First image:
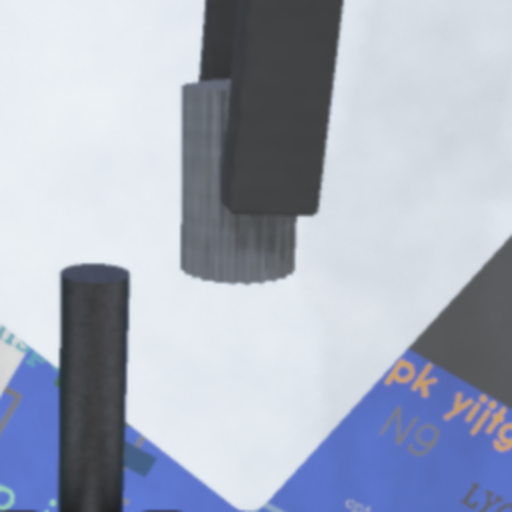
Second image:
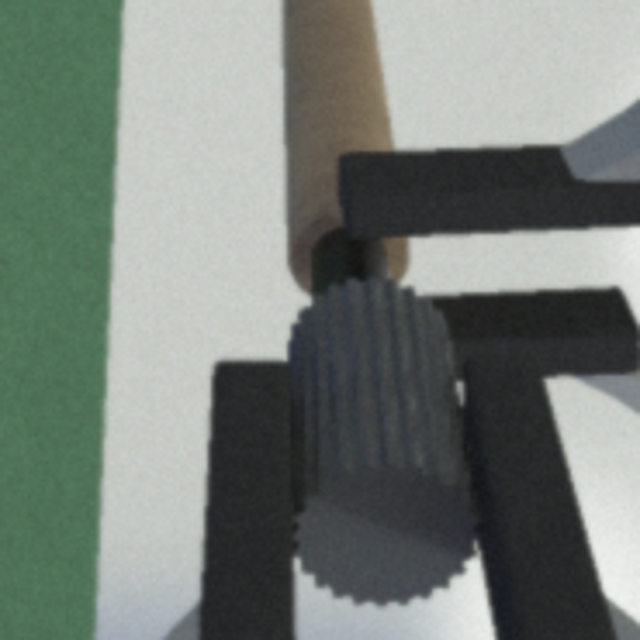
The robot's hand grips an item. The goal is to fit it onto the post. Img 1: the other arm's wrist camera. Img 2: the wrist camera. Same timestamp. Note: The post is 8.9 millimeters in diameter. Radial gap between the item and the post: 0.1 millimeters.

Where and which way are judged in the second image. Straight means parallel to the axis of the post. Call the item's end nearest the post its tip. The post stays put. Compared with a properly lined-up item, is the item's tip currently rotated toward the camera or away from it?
The tip is rotated 2° toward the camera.
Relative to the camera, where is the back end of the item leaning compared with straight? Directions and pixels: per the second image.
Away from the camera
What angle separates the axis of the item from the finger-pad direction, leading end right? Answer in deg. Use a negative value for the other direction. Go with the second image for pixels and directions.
0
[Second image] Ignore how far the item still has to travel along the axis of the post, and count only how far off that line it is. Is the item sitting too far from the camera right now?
No
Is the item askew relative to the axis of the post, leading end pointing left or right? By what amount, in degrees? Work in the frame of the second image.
0°
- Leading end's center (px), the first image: (237,268)
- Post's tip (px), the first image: (95,272)
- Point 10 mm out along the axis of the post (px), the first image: (96,194)
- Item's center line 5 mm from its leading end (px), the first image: (237,229)
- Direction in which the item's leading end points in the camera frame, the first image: [0.04, 0.96, 0.28]
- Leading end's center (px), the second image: (368,343)
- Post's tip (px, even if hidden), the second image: (370,503)
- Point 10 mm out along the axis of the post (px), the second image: (377,583)
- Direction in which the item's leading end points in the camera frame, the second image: [-0.01, -0.41, 0.91]
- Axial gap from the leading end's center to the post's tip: 0.5 mm
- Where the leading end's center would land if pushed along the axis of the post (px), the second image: (368,340)
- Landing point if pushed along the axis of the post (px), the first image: (236,271)
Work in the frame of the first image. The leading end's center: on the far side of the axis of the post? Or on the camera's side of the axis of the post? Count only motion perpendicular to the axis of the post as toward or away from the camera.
Far side
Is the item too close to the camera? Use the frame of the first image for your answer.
No.
